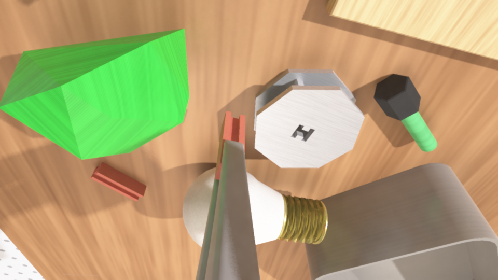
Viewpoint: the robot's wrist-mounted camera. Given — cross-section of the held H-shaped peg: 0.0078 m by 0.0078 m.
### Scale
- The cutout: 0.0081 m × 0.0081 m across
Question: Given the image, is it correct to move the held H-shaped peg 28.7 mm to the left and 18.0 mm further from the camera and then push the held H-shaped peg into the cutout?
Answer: Not yet. That move goes the wrong way. Swing the held H-shaped peg's tail end 6° further from the camera, pivoting on its leading end. Twist it 7° clockwise, as seen from its tail end. Move the held H-shaped peg 28.7 mm to the right and 18.0 mm further from the camera. Then slide it straight in.
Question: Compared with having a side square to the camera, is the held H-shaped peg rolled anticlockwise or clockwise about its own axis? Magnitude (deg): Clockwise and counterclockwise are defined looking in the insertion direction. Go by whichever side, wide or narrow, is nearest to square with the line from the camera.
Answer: clockwise, 11°
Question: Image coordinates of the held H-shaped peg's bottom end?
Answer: (233, 120)
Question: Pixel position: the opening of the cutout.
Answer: (302, 133)
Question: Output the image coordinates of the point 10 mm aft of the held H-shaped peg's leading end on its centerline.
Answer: (232, 135)
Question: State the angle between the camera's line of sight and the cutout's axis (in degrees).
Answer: 43°
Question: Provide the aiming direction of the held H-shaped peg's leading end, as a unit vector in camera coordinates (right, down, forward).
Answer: [0.00, -0.61, 0.79]
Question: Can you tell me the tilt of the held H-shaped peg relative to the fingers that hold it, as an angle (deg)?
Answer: 4°
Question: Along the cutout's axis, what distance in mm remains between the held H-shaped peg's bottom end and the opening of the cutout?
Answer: 7.7 mm
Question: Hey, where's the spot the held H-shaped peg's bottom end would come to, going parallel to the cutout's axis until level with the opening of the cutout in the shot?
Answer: (233, 109)
